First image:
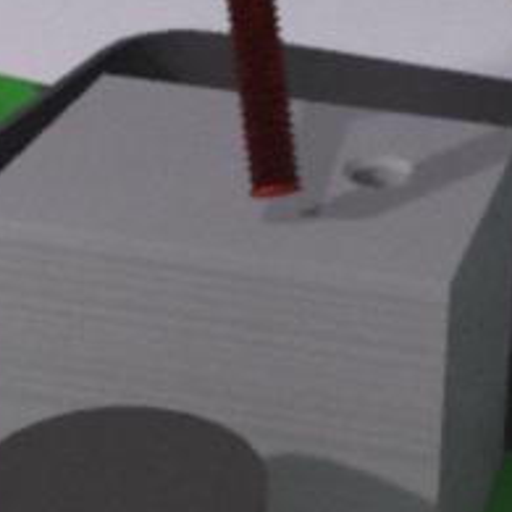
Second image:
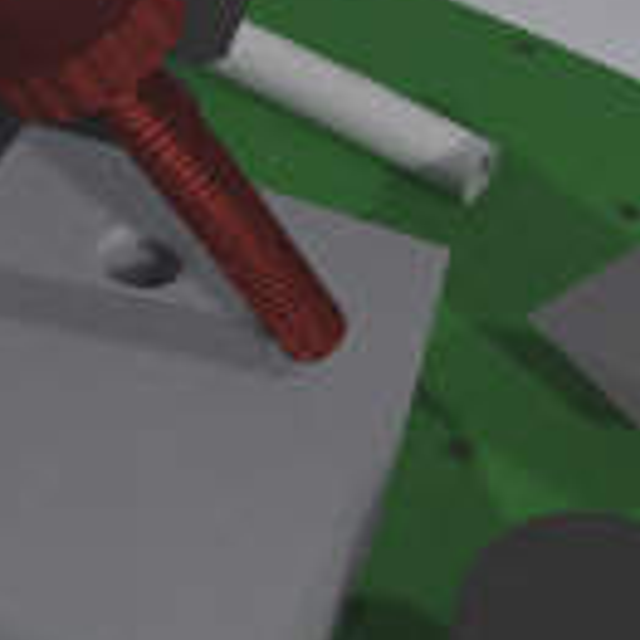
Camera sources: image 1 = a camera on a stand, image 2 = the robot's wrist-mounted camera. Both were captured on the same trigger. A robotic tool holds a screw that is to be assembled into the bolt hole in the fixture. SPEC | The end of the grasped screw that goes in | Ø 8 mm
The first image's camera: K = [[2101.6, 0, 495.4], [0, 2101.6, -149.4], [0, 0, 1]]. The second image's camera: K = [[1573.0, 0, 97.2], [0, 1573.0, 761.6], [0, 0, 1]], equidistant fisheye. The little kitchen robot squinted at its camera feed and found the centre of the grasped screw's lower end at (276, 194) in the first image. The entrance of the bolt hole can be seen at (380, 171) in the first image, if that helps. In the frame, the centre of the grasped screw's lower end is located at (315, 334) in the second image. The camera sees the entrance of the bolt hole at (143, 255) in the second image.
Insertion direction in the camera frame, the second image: [-0.03, 0.50, 0.86]

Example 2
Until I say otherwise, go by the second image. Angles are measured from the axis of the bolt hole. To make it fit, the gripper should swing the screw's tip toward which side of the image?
Left

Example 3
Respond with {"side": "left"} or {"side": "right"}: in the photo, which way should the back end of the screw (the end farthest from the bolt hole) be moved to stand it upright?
{"side": "right"}
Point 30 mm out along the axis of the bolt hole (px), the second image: (157, 44)

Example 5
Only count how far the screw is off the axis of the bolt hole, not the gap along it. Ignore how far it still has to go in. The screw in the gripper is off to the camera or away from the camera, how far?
To the camera, 15 mm.

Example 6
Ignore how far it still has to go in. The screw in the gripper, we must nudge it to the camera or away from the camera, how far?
Away from the camera, 15 mm.
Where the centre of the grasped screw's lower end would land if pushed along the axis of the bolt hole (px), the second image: (308, 368)
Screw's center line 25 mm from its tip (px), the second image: (209, 193)

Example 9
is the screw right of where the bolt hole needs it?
yes

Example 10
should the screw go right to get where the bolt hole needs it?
no

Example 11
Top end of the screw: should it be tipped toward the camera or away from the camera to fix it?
away

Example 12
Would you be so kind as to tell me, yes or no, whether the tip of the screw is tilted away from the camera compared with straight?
Yes
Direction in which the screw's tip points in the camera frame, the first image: [0.15, 0.96, -0.25]
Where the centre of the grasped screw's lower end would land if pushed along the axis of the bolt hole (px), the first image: (275, 227)
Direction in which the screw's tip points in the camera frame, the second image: [0.51, 0.35, 0.79]
